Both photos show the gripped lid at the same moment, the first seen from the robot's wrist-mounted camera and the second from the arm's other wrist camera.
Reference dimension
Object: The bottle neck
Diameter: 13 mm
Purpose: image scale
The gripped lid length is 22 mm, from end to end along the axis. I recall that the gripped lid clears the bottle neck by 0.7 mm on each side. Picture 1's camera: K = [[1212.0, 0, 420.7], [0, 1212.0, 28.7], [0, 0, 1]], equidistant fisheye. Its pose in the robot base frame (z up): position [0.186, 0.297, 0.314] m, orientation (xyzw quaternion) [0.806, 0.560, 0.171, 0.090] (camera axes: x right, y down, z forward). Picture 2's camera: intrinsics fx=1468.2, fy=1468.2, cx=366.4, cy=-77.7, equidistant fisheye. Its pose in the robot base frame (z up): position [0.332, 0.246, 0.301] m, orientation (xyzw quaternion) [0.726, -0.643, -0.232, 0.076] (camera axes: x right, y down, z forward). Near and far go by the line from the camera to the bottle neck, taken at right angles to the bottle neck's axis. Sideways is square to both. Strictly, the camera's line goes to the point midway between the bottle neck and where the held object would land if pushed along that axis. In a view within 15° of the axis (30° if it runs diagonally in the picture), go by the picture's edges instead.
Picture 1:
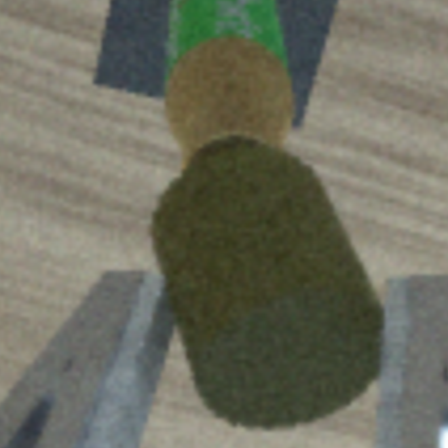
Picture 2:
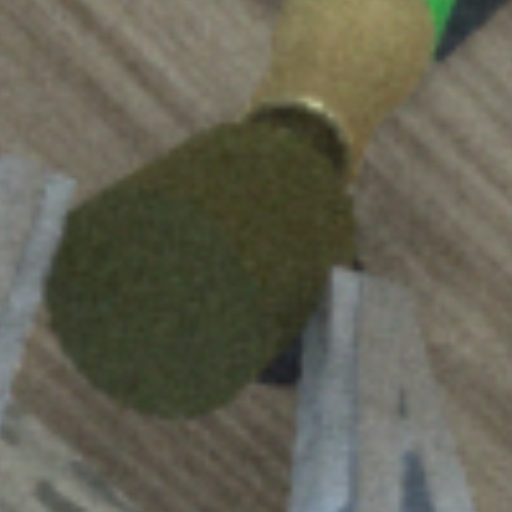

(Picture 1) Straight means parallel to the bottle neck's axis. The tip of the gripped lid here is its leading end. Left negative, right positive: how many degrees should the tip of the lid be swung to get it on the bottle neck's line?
11°
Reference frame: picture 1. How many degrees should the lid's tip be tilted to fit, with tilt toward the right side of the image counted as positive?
11°
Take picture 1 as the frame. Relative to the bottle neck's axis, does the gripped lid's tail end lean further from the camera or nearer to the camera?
Further
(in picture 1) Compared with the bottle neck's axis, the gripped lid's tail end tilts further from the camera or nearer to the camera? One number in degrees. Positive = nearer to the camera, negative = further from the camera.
-13
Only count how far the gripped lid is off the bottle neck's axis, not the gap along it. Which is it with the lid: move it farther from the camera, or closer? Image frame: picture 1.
Move it farther from the camera, 1.1 mm.
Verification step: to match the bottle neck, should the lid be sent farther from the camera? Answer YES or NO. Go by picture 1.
YES
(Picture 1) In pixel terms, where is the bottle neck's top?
(235, 183)
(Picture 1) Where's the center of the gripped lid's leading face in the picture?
(238, 218)
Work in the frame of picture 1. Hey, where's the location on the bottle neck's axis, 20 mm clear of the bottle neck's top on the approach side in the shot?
(242, 269)
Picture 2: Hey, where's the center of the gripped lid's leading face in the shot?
(257, 222)
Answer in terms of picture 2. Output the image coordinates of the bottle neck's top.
(293, 153)
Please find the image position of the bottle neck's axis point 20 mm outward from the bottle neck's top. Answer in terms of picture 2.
(230, 275)
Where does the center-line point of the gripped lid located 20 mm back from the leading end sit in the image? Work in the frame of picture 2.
(161, 297)
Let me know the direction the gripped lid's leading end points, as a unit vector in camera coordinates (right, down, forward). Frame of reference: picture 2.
[0.32, -0.13, 0.94]
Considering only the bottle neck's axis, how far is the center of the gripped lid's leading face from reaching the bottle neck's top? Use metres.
0.0108 m
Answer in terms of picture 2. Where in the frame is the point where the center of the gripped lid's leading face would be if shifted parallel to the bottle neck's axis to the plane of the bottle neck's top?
(289, 160)
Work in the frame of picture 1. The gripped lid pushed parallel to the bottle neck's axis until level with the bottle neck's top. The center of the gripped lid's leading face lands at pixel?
(235, 175)
